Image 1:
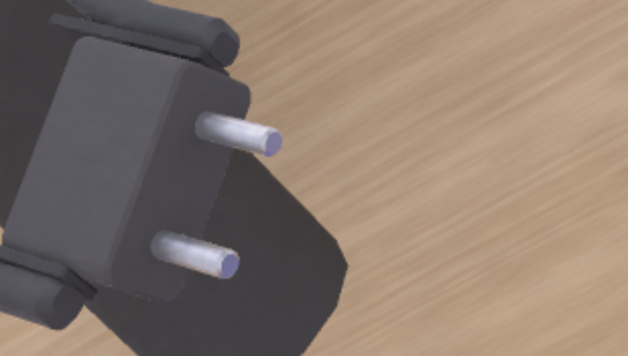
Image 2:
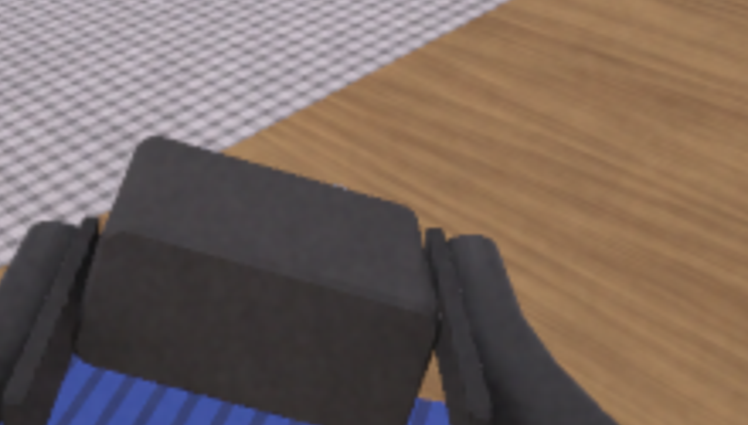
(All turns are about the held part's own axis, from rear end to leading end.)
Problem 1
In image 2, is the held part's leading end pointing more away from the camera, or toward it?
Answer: Away
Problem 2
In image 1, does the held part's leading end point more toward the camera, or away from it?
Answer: Toward
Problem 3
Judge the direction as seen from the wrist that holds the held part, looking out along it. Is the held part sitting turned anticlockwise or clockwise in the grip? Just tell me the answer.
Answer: Clockwise
